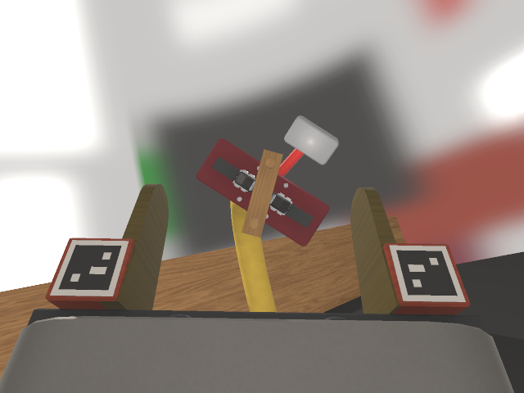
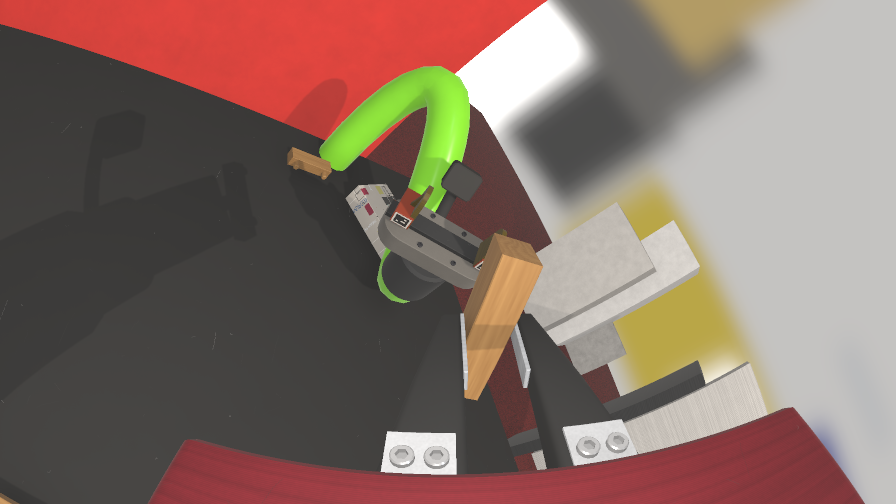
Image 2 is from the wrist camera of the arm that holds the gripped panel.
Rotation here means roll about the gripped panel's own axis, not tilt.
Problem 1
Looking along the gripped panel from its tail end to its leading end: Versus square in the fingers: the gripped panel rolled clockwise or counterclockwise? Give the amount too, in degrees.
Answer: clockwise, 17 deg
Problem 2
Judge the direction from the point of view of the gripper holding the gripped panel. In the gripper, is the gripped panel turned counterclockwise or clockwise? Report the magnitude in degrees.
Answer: clockwise, 17 deg
